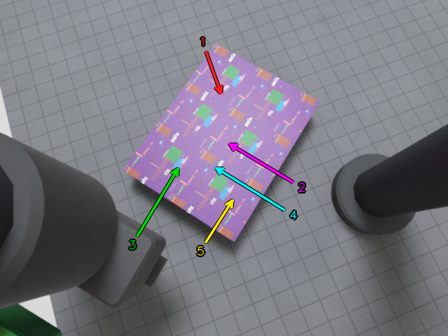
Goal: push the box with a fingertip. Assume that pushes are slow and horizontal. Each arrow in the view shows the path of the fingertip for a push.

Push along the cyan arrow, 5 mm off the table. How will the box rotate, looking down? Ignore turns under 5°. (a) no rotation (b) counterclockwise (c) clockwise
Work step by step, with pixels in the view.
The push goes from [283, 209] to [216, 168].
In the view, it goes mostly left.
The center of mass is at [224, 140].
The push's line passes below the center of mass.
Pushing left, below the center of mass, turns it clockwise.
Answer: c
